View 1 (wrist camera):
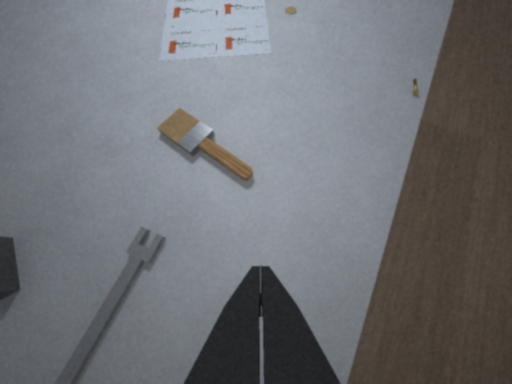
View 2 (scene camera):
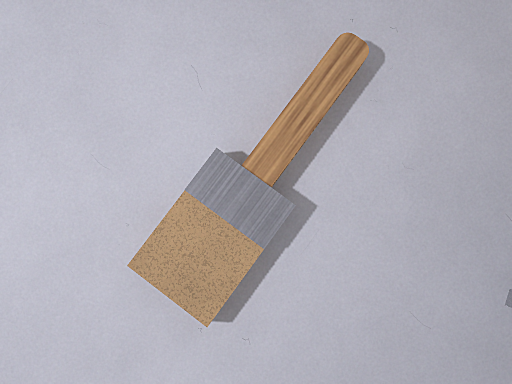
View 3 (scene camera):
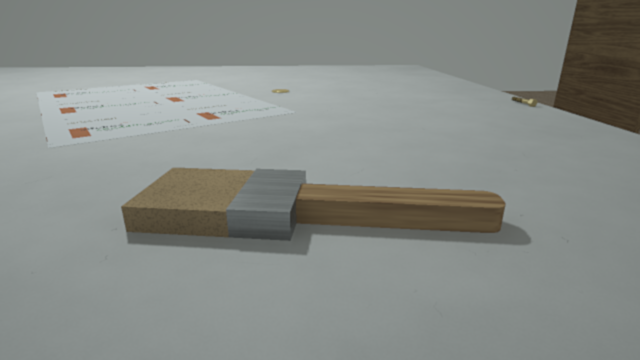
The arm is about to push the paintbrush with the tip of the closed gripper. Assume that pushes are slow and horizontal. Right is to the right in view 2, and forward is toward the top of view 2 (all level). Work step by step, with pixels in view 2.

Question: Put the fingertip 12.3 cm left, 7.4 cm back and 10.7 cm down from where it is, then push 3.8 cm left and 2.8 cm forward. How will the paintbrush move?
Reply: Center of mass: (248, 187)
Path: (346, 154) to (271, 101)
Looking along the push, its line passes 4.3 cm right of the center of mass.
Pushing on the right turns it counterclockwise.
Answer: It slides, and turns counterclockwise by about 20° (seen from above).
